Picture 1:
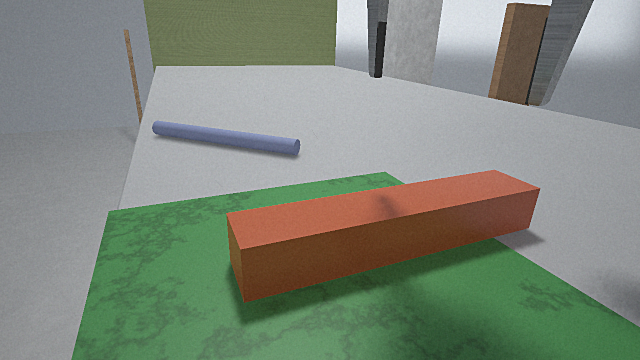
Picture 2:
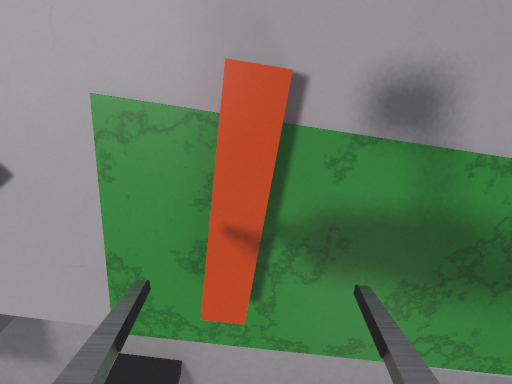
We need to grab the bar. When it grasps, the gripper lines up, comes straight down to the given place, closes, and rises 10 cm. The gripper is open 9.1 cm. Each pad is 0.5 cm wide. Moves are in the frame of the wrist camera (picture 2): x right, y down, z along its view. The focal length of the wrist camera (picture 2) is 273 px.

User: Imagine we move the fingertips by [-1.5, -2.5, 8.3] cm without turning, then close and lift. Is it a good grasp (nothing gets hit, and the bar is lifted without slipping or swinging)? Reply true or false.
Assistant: true

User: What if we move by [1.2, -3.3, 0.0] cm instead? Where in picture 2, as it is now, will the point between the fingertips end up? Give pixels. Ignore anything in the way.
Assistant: [280, 212]

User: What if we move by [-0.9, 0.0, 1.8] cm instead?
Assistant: [235, 275]

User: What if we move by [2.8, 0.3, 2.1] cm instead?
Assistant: [305, 278]

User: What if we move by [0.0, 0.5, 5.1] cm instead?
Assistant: [253, 266]

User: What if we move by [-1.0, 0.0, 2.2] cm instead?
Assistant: [233, 271]

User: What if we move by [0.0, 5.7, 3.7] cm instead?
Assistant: [253, 362]

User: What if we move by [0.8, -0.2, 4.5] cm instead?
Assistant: [266, 257]

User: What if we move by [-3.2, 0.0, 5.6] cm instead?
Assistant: [204, 256]
